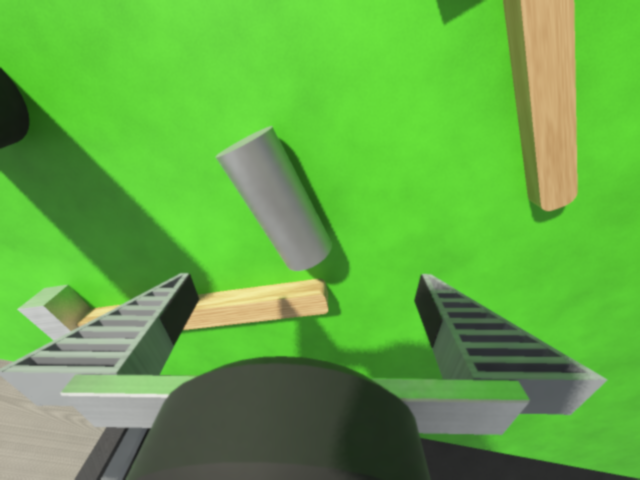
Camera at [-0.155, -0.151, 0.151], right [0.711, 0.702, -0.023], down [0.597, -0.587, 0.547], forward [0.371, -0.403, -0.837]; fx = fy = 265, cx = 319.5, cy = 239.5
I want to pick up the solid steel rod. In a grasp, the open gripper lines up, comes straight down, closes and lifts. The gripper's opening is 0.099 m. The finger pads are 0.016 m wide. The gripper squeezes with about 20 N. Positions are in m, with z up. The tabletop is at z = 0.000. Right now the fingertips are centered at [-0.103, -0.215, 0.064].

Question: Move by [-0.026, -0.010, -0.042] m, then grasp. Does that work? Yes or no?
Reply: No

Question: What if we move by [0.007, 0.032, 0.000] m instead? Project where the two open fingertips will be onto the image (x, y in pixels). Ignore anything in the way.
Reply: [250, 256] and [494, 256]

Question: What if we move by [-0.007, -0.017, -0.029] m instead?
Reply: [190, 259] and [368, 259]
